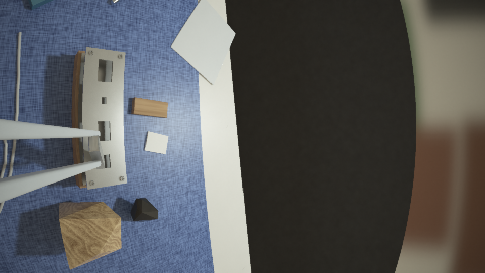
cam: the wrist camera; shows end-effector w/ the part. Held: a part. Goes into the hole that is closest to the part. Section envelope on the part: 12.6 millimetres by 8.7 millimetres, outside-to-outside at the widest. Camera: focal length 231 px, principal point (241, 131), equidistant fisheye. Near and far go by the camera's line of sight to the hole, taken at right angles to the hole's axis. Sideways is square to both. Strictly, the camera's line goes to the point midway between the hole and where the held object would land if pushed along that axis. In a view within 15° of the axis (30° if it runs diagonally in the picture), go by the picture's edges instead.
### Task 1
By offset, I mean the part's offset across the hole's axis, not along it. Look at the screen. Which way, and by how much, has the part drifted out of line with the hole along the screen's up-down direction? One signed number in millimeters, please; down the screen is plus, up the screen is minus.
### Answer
+3.1 mm
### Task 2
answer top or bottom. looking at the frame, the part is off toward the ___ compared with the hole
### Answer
bottom
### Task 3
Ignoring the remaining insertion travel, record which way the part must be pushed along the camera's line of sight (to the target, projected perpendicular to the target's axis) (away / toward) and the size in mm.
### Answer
Away, 6.7 mm
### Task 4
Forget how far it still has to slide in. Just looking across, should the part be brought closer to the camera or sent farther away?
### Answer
farther away
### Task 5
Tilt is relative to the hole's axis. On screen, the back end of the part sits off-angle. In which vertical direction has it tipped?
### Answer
Up
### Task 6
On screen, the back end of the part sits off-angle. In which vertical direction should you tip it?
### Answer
Down
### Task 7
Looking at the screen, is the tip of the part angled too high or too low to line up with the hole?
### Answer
Too low
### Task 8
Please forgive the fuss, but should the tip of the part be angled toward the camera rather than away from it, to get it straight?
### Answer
Yes
